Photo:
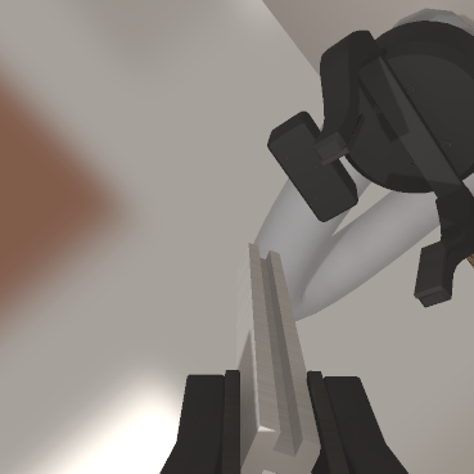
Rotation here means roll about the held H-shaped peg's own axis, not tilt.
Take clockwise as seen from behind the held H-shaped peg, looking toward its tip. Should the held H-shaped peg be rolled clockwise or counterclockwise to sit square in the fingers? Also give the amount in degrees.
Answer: Counterclockwise, 19 degrees

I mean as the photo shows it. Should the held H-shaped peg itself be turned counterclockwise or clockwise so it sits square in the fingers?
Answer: Counterclockwise

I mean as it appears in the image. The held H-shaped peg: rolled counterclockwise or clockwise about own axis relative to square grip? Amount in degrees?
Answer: Clockwise, 19 degrees

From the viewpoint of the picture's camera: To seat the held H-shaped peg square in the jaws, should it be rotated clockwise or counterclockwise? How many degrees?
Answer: Counterclockwise, 19 degrees
